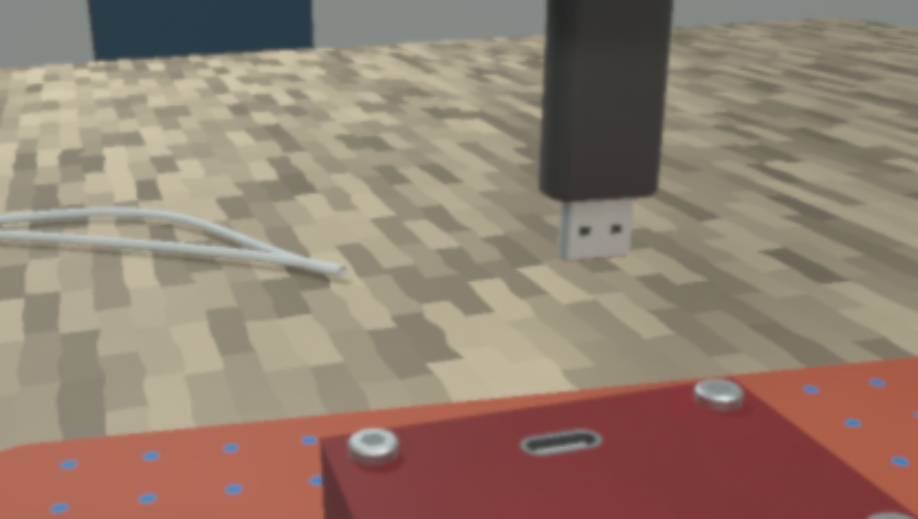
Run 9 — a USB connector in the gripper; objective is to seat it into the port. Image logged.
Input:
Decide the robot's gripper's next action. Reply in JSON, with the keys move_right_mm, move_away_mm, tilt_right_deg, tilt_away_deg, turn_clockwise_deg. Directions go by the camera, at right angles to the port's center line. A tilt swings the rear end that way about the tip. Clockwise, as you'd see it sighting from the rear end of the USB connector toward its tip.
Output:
{"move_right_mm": -2.6, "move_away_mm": 3.8, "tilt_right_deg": -1, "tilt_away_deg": -3, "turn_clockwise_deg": -1}
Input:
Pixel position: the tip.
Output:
[593, 256]
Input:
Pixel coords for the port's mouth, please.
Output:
[561, 442]
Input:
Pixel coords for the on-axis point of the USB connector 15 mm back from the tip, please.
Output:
[602, 119]
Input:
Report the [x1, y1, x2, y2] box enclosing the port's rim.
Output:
[526, 432, 595, 452]
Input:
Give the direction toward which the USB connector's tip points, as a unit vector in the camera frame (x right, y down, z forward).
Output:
[0.00, 0.95, 0.32]
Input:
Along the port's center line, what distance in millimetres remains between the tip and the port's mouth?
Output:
25 mm
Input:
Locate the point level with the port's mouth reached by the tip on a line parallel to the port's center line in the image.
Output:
[582, 459]
